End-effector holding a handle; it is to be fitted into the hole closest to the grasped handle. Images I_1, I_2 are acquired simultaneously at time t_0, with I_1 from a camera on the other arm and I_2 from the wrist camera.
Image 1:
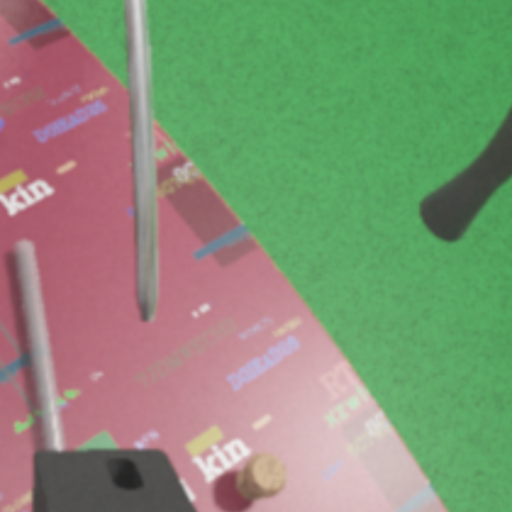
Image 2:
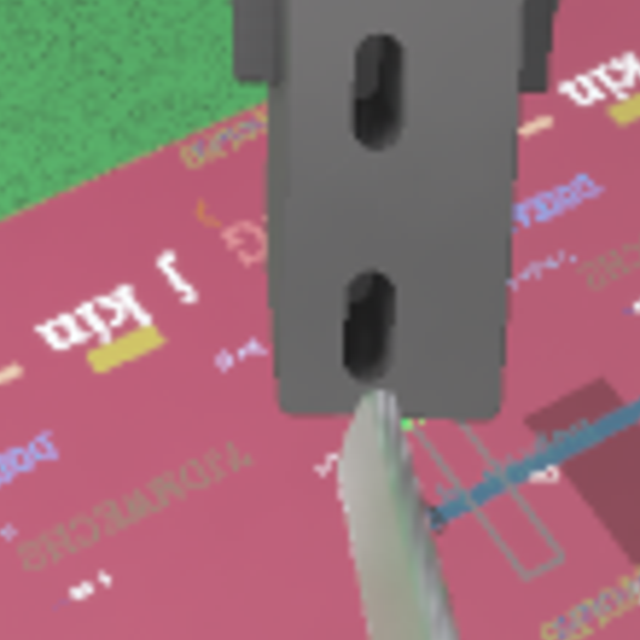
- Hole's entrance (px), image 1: (124, 473)
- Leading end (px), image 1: (147, 319)
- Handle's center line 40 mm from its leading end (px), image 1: (140, 85)
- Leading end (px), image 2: (362, 420)
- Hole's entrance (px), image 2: (369, 327)
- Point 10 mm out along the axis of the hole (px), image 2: (375, 352)
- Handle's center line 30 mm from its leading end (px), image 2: (397, 568)
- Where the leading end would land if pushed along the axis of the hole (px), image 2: (346, 341)
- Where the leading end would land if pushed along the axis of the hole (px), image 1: (136, 468)
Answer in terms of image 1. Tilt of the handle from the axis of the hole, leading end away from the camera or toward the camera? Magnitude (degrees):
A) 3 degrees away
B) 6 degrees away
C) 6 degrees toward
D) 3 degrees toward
C
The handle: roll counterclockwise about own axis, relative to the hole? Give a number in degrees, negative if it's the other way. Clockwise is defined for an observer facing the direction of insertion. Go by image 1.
-18
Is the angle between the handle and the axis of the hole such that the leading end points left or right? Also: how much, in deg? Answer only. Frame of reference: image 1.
Right, 4 degrees
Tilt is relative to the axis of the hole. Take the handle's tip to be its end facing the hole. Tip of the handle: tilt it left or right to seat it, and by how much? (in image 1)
Left by 4°
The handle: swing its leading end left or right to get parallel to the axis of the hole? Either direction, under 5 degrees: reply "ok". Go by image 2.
ok
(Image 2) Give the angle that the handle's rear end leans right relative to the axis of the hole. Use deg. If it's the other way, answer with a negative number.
1
